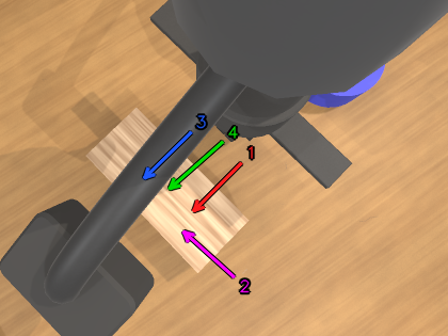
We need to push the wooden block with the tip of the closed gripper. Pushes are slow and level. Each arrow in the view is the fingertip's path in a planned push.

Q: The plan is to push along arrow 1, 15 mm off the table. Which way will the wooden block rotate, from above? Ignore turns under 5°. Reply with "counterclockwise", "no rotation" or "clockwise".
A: clockwise
